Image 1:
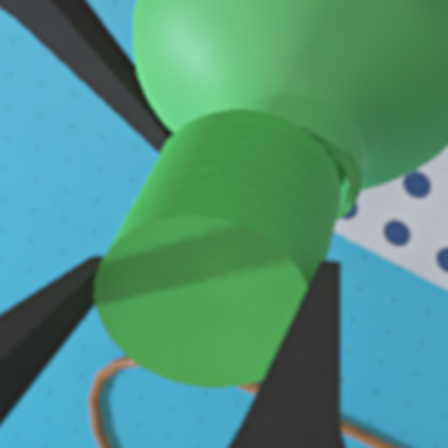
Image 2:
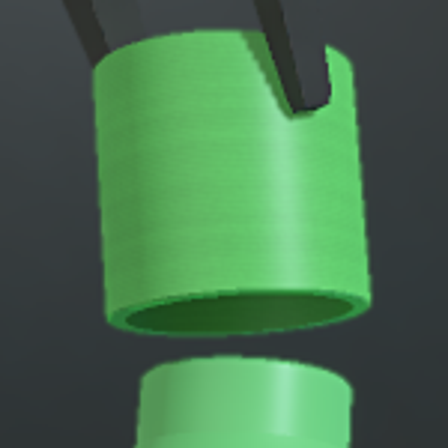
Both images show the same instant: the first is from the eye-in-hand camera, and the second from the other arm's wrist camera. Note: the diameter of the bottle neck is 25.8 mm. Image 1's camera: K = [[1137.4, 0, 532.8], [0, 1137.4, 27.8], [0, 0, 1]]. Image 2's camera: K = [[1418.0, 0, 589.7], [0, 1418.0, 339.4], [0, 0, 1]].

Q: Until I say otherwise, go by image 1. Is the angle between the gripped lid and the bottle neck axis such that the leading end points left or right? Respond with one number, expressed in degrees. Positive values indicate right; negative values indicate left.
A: 4

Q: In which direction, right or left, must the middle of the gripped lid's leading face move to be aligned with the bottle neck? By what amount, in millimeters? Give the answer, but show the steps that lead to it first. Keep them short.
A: Leading end at (248, 189), bottle neck at (288, 182)
Gap along the axis ≈ 6.9 mm
Pushed straight on, it lands at (255, 162)
Its miss has a component of 36.9 px left
Scale that way ≈ 5.75 px/mm
Offset = 36.9 / 5.75 = 6.4 mm
Final answer: 6.4 mm right

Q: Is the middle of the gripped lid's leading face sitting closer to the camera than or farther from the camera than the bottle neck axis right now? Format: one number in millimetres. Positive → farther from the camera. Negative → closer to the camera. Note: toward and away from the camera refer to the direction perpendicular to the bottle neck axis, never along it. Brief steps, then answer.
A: Image 1: leading end at (248, 189), bottle neck at (288, 182)
Image 2: leading end at (241, 314), bottle neck at (248, 383)
Let g be the gap along the axis, d the offset away from image 1's camera, and s the offset to the right in image 1
s ≈ -6.4 mm
In image 1 it looks 2.2 mm out along the axis: 0.69 g + 0.73 d + 0.02 s = 2.2
In image 2 it looks 8.4 mm out along the axis: 0.97 g - 0.07 d - 0.23 s = 8.4
Solving: g = 6.9 mm, d = -3.3 mm
Final answer: -3.3

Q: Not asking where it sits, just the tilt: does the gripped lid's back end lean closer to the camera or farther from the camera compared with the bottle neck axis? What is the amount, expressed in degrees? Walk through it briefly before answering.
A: If it were straight, the gripped lid would be seen about 44° from end-on
It's seen about 36° from end-on
Its back end leans 44 - 36 = 8° closer to the camera, so its leading end points farther from the camera
Final answer: 8 degrees closer

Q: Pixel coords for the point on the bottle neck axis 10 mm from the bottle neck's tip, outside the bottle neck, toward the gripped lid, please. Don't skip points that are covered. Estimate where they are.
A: (280, 222)

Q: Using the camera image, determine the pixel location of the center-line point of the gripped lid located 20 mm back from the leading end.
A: (220, 260)

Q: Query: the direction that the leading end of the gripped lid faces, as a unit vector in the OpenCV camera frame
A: [-0.01, -0.43, 0.90]

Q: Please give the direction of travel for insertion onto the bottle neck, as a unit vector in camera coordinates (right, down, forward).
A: [-0.04, -0.57, 0.82]

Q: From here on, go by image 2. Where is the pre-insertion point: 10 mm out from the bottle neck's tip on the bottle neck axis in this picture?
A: (252, 308)

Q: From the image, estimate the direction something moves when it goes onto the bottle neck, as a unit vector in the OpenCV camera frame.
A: [0.01, 0.96, -0.28]

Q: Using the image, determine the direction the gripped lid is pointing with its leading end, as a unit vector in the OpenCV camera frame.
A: [0.10, 0.99, -0.13]

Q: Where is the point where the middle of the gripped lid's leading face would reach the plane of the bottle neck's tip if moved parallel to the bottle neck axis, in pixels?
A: (238, 368)
